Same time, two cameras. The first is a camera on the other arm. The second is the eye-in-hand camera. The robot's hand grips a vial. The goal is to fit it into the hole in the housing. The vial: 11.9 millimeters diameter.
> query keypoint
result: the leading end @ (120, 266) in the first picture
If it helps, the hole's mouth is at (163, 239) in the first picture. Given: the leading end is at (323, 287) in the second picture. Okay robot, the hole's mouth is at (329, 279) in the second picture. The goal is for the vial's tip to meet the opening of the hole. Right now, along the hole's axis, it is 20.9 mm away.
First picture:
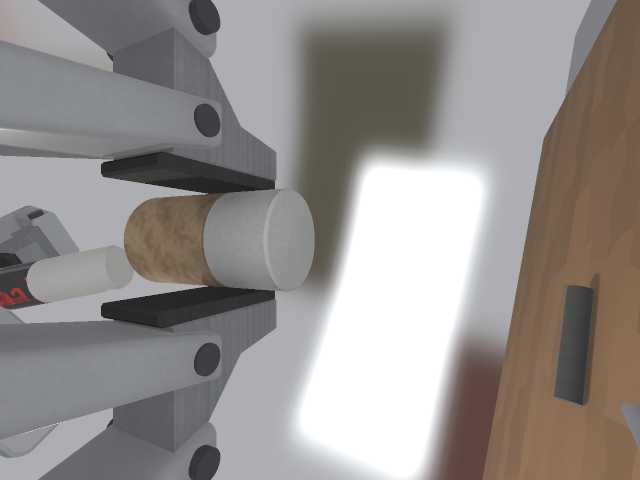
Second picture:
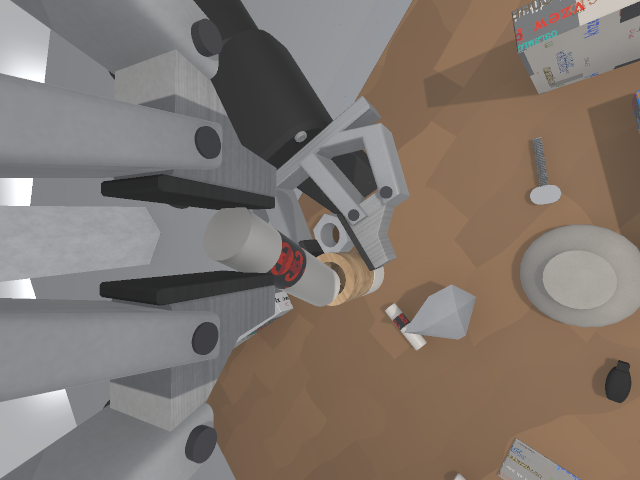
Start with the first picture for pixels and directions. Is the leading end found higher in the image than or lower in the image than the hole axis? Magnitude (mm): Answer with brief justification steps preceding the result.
Leading end at (120, 266), hole at (163, 239)
Gap along the axis ≈ 20.9 mm
Pushed straight in, it lands at (178, 269)
Its miss has a component of 28.9 px toward the bottom of the picture
Scale that way ≈ 4.25 px/mm
Offset = 28.9 / 4.25 = 6.8 mm
Answer: lower, 6.8 mm
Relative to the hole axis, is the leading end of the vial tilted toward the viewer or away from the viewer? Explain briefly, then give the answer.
Leading end at (120, 266)
30 mm back along its center line: (21, 286)
If it were straight, that would be at (53, 263)
The difference has a component of 34.7 px toward the viewer
At about 4.02 px/mm, that's 34.7 / 4.02 = 8.6 mm
Its tail end leans asin(8.6 / 30) = 17° that way, so its leading end points away from the viewer
Answer: away
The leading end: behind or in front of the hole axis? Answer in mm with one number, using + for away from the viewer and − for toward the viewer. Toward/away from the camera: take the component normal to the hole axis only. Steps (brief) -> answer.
The first picture: leading end at (120, 266), hole at (163, 239)
The second picture: leading end at (323, 287), hole at (329, 279)
Let g be the gap along the axis, d the offset away from the first picture's camera, and s the offset downward in the first picture
s ≈ 6.8 mm
In the first picture it looks 10.4 mm out along the axis: 0.66 g - 0.75 d + 0.05 s = 10.4
In the second picture it looks 1.9 mm across the axis (down is positive): 0.93 d - 0.38 s = 1.9
Solving: g = 20.7 mm, d = 4.8 mm
Answer: +4.8
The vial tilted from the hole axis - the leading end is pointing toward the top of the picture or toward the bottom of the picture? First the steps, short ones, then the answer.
Leading end at (120, 266)
30 mm back along its center line: (21, 286)
If it were straight, that would be at (53, 263)
The difference has a component of 21.6 px toward the bottom of the picture
At about 3.47 px/mm, that's 21.6 / 3.47 = 6.2 mm
Its tail end leans asin(6.2 / 30) = 12° that way, so its leading end points toward the top of the picture
Answer: up
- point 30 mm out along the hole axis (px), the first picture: (81, 239)
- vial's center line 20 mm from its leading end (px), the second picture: (288, 267)
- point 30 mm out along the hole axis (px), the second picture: (282, 288)
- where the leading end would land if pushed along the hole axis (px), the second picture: (351, 280)
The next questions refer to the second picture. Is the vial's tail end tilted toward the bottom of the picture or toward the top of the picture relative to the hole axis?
up
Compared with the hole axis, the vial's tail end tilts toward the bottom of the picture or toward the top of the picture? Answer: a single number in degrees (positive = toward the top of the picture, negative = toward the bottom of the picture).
+20
